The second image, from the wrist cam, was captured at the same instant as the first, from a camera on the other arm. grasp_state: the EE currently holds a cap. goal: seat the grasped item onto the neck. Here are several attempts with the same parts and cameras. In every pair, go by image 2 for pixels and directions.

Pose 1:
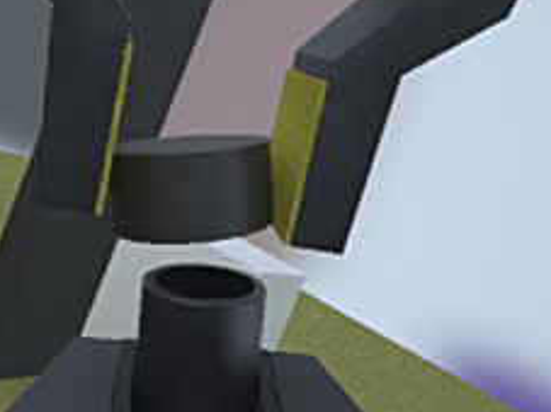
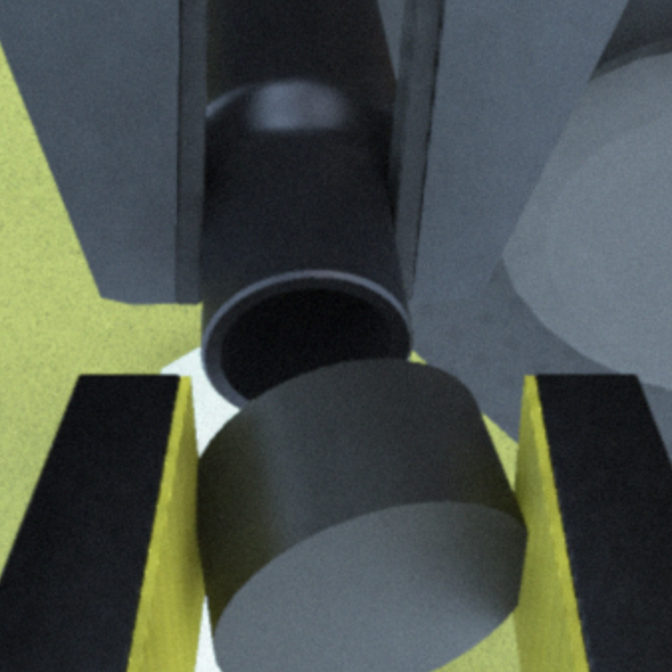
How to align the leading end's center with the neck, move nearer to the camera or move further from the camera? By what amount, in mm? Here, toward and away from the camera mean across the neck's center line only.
Nearer, 4 mm
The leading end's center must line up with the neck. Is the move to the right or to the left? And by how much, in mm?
Left, 2 mm

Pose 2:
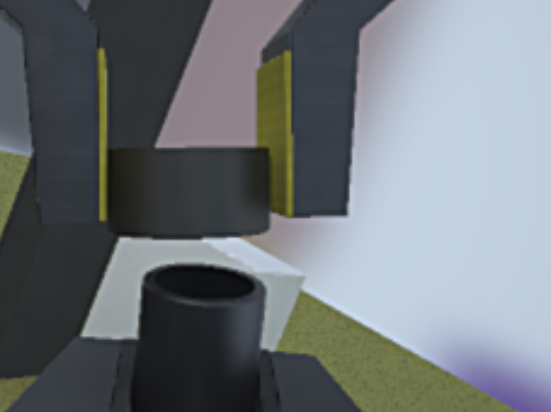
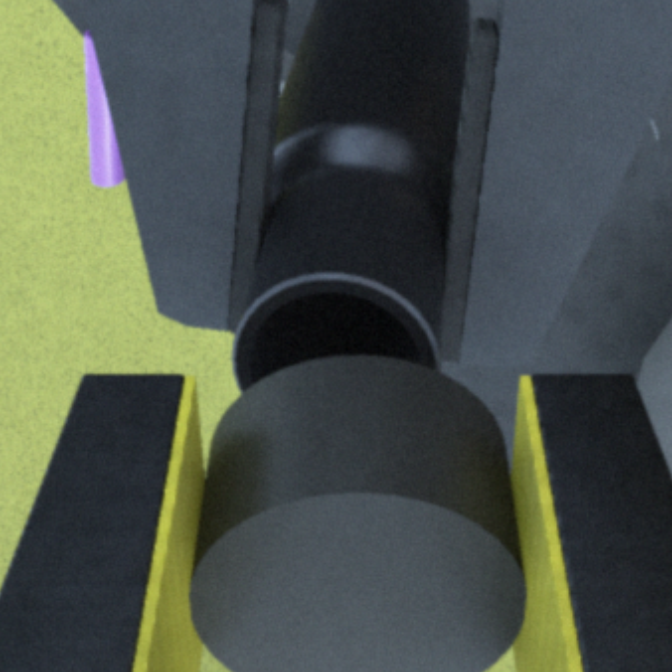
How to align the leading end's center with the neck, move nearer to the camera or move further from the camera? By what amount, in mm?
Nearer, 4 mm
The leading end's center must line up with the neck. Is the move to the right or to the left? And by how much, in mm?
Left, 3 mm

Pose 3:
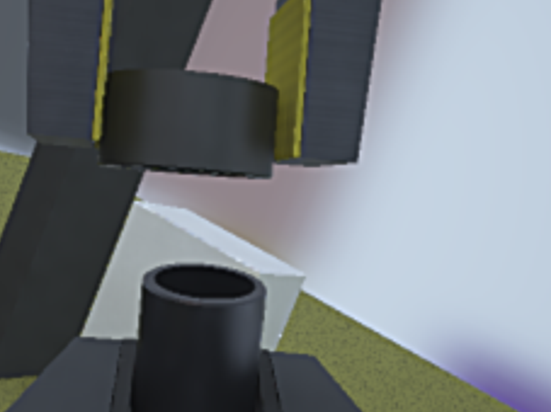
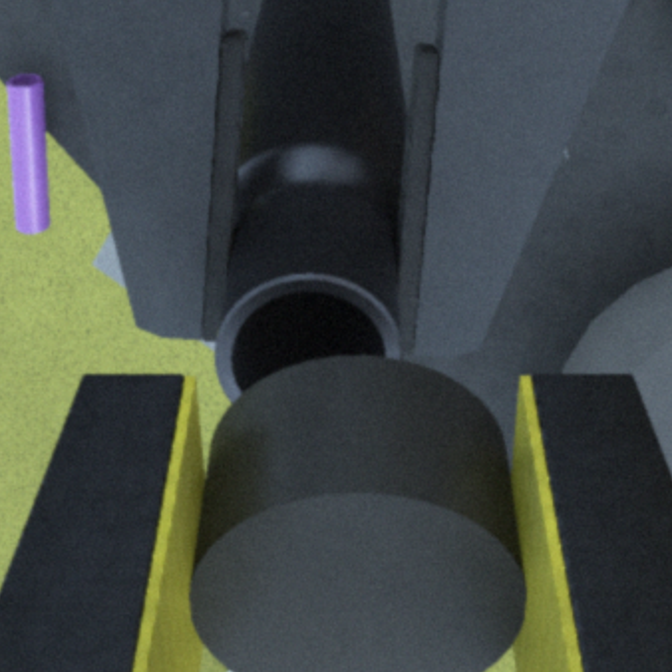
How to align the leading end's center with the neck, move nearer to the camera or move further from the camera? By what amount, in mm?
Further, 2 mm
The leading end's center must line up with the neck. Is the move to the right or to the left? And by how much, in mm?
Left, 4 mm

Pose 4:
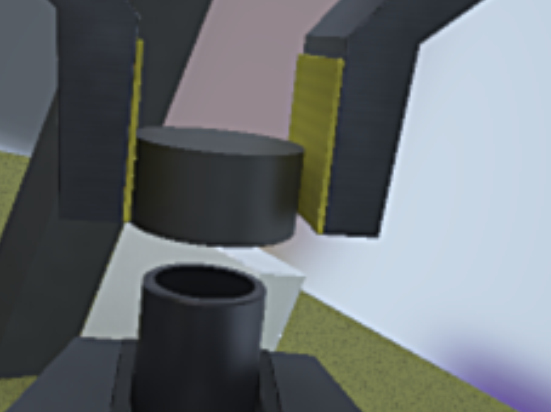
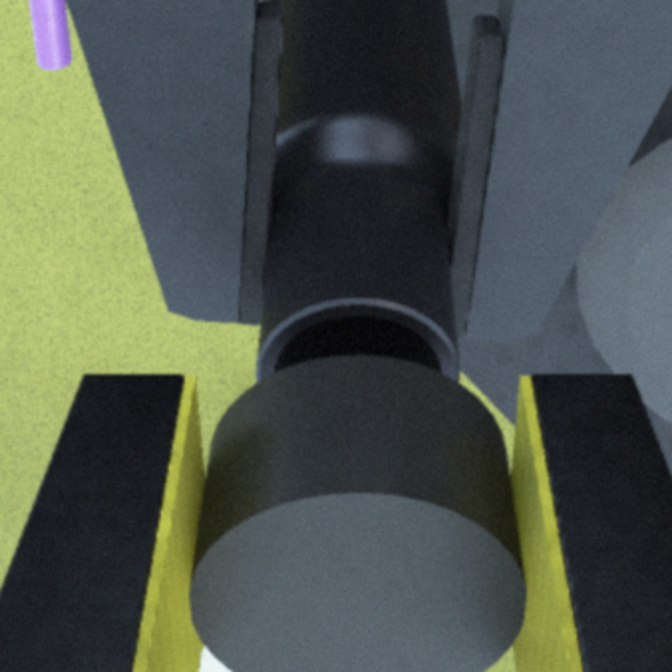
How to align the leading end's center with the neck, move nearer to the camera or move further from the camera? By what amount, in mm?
0 mm
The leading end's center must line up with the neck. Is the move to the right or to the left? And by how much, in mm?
0 mm
